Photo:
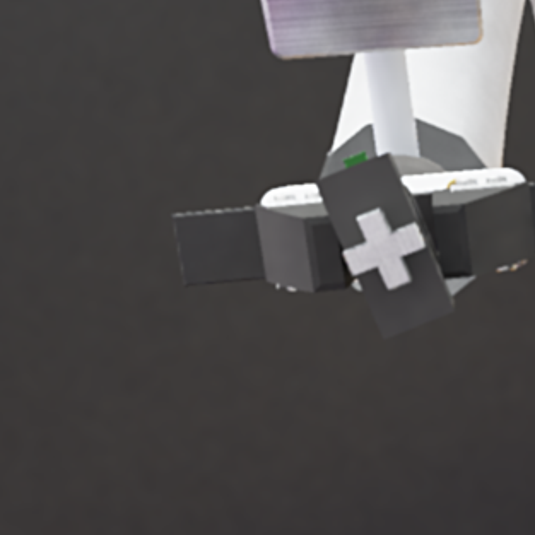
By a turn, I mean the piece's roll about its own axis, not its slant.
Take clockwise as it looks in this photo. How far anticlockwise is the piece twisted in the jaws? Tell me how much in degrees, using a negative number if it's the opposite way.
16
